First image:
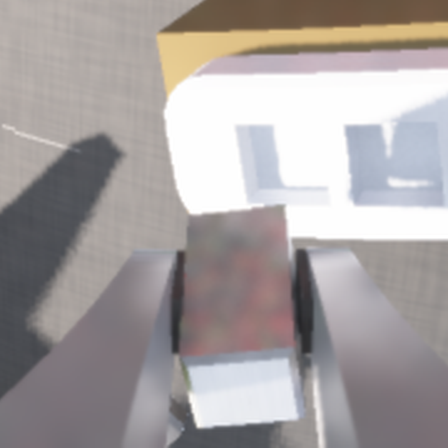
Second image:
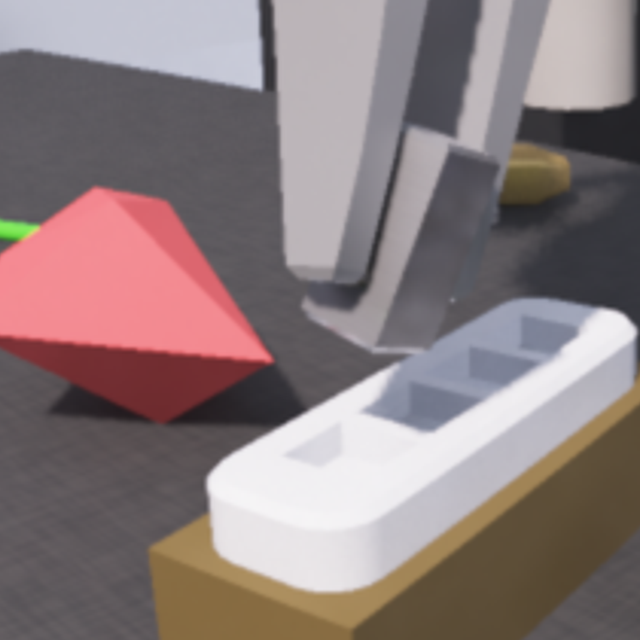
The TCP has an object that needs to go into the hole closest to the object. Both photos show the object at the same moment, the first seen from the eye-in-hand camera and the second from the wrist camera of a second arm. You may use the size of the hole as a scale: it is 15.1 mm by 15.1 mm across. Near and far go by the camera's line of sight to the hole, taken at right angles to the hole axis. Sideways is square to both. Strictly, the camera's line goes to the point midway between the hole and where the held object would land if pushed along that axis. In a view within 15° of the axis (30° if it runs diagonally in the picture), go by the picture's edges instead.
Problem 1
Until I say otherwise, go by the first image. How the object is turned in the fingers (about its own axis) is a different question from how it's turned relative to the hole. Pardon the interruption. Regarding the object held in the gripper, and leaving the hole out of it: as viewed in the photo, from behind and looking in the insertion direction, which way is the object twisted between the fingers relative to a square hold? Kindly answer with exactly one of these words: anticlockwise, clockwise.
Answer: anticlockwise
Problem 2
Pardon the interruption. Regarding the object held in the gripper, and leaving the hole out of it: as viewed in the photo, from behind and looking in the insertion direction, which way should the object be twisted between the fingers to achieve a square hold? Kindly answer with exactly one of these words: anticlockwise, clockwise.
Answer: clockwise
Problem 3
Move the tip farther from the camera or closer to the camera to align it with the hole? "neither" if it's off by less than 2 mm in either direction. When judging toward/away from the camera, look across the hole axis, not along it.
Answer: Closer
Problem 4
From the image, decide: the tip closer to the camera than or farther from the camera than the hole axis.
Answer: Farther
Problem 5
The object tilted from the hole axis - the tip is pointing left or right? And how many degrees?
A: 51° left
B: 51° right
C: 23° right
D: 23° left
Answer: D
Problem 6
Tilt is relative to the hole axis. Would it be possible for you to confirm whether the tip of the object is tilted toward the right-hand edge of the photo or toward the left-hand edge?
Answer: It is tilted toward the left-hand edge.
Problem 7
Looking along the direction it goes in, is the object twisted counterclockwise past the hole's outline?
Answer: No.
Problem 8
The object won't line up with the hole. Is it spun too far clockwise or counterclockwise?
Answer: It's spun 3° too far clockwise.
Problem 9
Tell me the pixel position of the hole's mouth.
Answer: (282, 165)
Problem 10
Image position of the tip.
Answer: (243, 240)
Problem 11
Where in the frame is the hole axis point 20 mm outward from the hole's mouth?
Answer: (237, 222)
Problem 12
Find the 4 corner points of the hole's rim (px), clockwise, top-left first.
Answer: (232, 123), (320, 123), (332, 207), (246, 204)
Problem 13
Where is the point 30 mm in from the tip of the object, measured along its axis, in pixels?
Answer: (244, 391)
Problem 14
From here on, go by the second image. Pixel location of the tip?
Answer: (364, 335)
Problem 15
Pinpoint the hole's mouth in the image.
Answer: (350, 449)
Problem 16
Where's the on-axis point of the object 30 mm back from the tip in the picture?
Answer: (437, 138)
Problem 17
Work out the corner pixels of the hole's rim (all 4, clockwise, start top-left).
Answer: (280, 455), (341, 420), (420, 442), (360, 480)
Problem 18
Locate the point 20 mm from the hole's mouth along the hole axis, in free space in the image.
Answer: (344, 324)
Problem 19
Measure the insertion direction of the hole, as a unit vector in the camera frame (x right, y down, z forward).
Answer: [0.04, 0.94, 0.33]
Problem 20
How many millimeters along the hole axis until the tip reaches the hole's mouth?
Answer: 19.1 mm
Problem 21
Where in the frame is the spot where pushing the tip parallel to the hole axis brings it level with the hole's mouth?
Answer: (369, 454)
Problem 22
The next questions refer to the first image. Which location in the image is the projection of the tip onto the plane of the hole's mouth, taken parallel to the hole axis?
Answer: (285, 184)
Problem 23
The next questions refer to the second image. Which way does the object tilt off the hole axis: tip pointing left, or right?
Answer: Left
